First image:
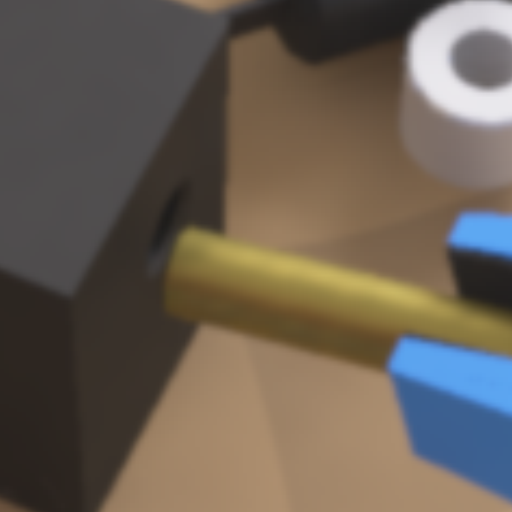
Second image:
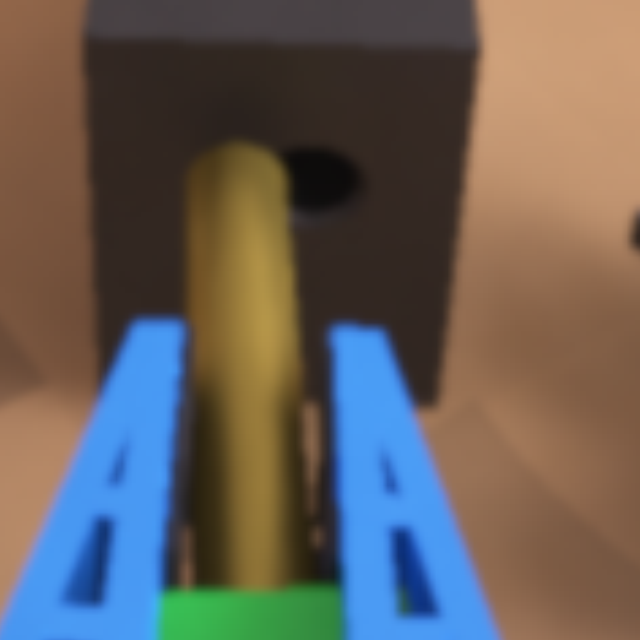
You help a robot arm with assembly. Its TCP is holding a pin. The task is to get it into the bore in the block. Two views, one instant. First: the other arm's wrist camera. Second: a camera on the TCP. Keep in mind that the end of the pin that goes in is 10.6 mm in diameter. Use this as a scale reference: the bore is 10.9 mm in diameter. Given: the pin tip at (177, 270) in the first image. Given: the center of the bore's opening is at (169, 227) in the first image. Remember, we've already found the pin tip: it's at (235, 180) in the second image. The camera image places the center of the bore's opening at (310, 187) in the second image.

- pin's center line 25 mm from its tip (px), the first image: (376, 323)
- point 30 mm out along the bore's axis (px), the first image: (394, 317)
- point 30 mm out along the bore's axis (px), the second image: (311, 409)
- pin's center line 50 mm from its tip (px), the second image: (253, 561)
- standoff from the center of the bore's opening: 5.1 mm
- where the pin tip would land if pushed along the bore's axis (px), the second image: (236, 147)
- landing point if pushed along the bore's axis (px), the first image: (138, 255)
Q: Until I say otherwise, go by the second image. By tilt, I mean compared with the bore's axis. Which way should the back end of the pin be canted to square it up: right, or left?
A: It should be canted left.
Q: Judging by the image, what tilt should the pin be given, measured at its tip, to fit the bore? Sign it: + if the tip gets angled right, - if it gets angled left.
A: 4°
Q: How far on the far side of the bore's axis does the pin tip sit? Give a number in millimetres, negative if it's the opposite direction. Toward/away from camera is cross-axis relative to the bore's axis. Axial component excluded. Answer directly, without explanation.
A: -6.1
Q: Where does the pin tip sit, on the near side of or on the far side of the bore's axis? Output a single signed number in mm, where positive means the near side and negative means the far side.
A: 6.1
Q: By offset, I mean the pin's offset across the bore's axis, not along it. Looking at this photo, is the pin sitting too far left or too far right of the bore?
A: It's sitting too far left.
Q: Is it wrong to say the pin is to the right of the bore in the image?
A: Yes
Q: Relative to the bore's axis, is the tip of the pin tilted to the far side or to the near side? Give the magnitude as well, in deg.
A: far side, 7°
